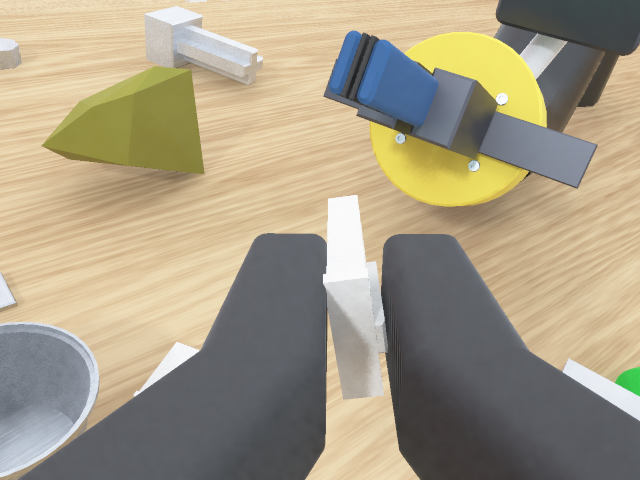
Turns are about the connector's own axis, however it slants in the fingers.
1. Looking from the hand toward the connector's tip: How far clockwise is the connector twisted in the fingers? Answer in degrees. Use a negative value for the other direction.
-9
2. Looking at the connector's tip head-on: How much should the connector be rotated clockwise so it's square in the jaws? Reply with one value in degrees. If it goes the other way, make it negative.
-9
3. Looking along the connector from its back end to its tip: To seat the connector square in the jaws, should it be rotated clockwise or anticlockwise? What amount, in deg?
9 degrees clockwise
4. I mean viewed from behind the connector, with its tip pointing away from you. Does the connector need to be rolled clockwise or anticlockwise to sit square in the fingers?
Clockwise
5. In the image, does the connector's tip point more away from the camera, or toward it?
Away
